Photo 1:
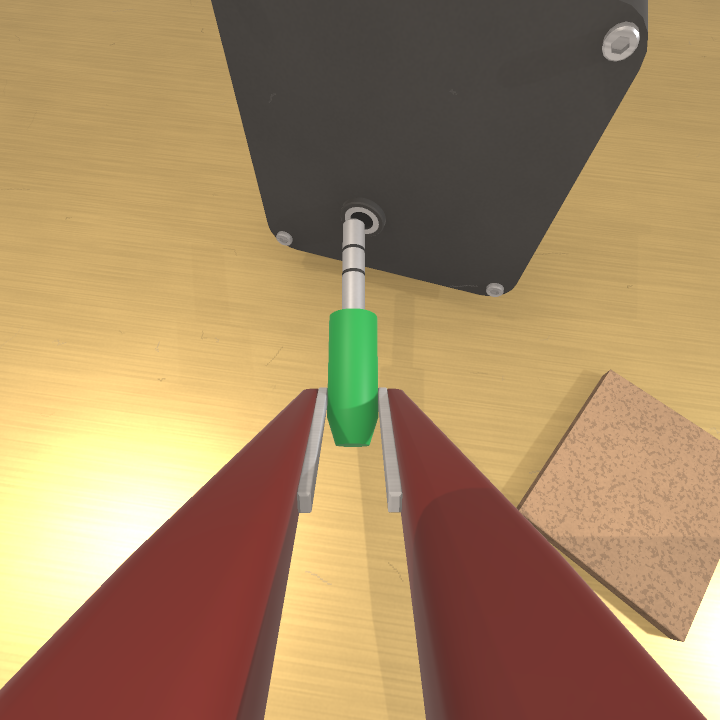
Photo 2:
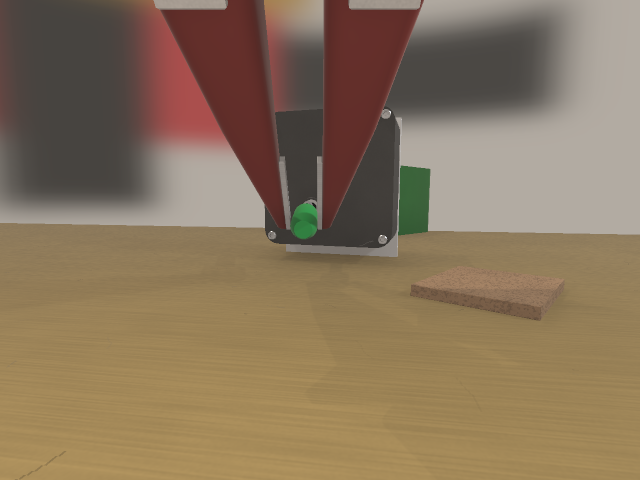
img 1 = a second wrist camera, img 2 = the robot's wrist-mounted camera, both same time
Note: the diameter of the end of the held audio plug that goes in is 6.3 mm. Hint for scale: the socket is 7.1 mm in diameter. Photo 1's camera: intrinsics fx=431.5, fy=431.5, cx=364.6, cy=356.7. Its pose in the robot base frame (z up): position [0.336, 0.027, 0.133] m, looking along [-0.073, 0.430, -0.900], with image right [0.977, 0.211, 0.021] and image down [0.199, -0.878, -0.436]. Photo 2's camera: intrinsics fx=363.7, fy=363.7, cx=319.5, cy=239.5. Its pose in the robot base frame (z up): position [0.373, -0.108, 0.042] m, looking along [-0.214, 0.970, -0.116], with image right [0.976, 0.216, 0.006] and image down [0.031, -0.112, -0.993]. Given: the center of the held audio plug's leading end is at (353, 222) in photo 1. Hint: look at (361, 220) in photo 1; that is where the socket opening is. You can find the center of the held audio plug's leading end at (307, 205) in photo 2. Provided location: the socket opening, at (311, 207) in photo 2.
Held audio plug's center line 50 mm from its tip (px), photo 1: (352, 389)
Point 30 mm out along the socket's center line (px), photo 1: (330, 302)
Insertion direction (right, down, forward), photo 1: [0.28, -0.86, 0.42]
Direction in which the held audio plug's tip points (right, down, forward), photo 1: [0.00, -0.95, 0.30]
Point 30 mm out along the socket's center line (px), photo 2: (295, 209)
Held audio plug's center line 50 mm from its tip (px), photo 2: (304, 223)
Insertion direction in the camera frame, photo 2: [0.28, -0.11, 0.95]
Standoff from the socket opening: 3 mm
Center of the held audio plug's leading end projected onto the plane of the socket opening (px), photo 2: (309, 205)
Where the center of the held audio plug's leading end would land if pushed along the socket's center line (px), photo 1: (356, 216)

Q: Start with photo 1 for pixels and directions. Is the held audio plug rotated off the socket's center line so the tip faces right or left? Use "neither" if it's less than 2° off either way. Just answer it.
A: Left

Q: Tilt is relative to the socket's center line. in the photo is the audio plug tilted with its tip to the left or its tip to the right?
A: left

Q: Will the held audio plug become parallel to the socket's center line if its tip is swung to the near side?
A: No

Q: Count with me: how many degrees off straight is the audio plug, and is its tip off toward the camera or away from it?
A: 4 degrees, toward the camera.

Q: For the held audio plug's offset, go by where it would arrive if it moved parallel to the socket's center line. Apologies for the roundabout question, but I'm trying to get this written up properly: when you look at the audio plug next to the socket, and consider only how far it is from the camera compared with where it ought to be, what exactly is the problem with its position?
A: It's too close to the camera

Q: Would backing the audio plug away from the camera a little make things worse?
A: No

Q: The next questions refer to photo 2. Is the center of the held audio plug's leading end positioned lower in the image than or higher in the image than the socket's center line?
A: Higher

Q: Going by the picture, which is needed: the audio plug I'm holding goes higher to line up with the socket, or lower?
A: lower
